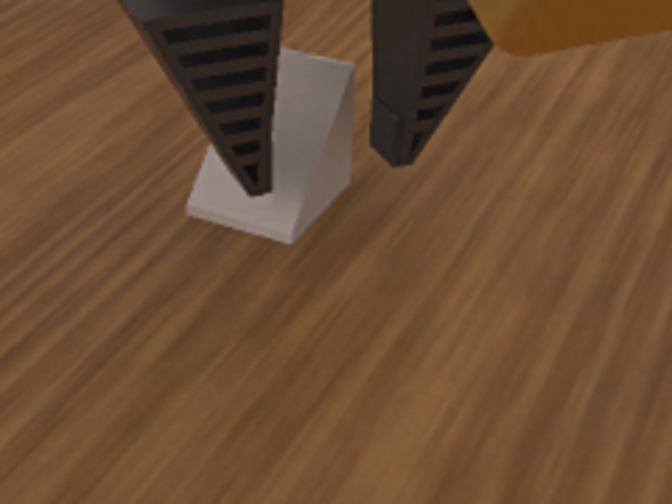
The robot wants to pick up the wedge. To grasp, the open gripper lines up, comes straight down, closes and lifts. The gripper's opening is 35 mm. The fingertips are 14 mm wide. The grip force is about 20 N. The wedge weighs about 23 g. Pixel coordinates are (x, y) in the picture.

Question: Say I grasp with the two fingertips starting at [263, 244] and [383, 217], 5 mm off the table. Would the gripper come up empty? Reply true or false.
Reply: true
